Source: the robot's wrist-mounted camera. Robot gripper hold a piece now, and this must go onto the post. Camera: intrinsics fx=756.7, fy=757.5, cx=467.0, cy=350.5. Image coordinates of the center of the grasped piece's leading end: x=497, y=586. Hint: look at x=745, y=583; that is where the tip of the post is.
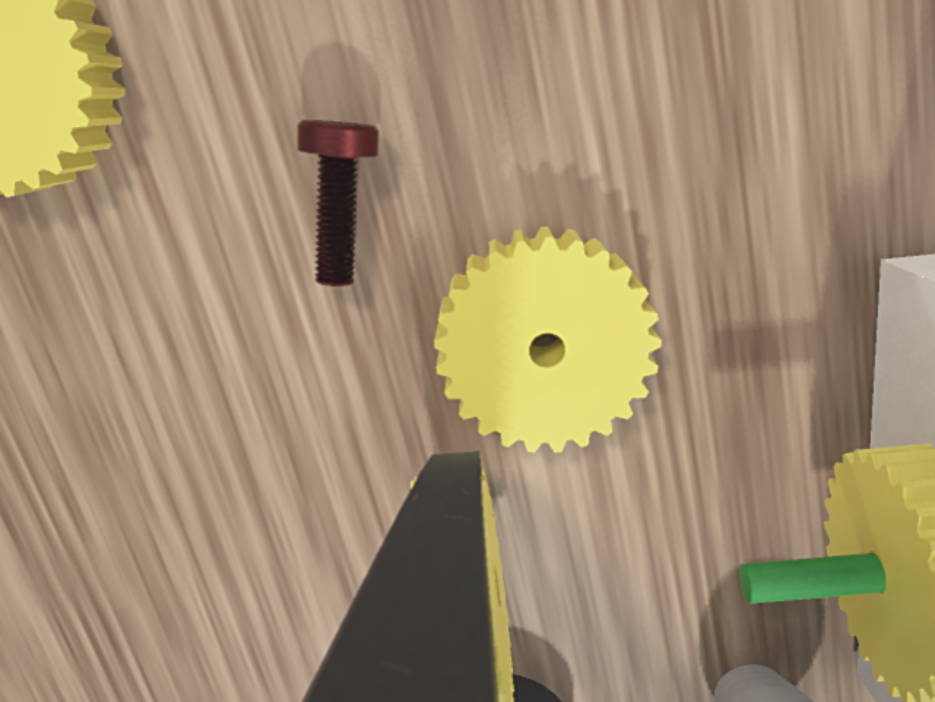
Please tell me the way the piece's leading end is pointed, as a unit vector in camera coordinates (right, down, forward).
[0.99, -0.14, -0.07]

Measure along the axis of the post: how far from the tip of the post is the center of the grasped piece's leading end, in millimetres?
45.8 mm

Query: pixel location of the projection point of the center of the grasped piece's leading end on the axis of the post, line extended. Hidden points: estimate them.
x=498, y=603

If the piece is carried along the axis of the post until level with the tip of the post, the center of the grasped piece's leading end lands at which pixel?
x=741, y=566

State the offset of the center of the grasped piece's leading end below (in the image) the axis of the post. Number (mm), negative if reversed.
-3.1

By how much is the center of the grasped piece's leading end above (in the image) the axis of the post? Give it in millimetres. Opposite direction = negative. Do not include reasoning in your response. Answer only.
3.1

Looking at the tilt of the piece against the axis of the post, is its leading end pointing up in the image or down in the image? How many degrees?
up, 2°

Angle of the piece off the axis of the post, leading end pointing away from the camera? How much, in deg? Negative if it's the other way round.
-1
